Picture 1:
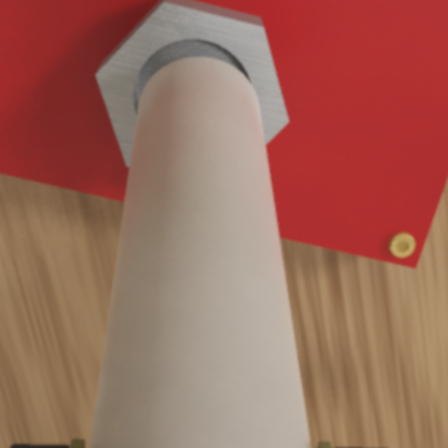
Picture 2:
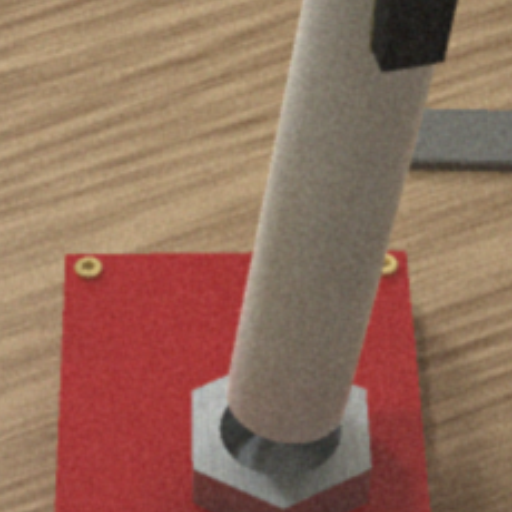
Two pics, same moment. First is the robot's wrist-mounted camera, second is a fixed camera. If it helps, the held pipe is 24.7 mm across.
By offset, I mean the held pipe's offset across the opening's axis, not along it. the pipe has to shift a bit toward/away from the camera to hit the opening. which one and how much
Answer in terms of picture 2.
toward, 1.6 mm
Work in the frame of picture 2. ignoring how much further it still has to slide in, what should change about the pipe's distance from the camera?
make it closer
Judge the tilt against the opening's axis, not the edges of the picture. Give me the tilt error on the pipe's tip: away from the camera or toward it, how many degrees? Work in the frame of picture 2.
Toward the camera, 3°
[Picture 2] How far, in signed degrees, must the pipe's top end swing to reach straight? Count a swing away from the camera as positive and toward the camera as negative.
-3°
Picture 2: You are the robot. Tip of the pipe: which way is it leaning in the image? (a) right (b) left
b
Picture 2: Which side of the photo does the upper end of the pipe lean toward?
The right.
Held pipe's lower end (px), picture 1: (199, 114)
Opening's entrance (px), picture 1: (193, 98)
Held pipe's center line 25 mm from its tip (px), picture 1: (199, 169)
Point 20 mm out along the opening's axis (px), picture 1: (191, 125)
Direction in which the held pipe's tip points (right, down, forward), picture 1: [-0.04, -0.47, 0.88]
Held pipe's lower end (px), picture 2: (286, 398)
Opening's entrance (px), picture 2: (280, 428)
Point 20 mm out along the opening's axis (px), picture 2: (283, 365)
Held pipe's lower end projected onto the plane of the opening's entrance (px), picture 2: (284, 422)
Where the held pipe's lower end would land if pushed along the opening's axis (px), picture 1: (199, 104)
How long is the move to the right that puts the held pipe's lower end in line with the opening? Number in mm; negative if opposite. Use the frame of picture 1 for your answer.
-1.3
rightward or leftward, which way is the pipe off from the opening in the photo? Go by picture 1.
rightward
